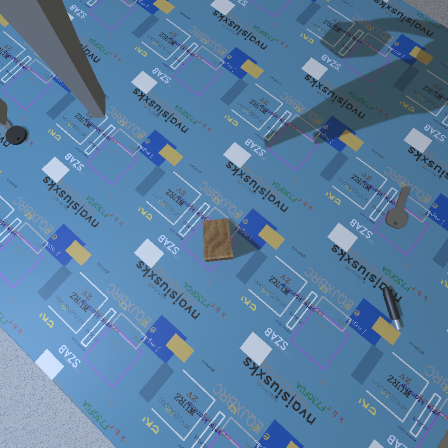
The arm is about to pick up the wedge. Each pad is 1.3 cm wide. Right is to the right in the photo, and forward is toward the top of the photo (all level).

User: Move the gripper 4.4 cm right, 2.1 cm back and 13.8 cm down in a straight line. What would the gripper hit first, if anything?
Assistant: Nothing
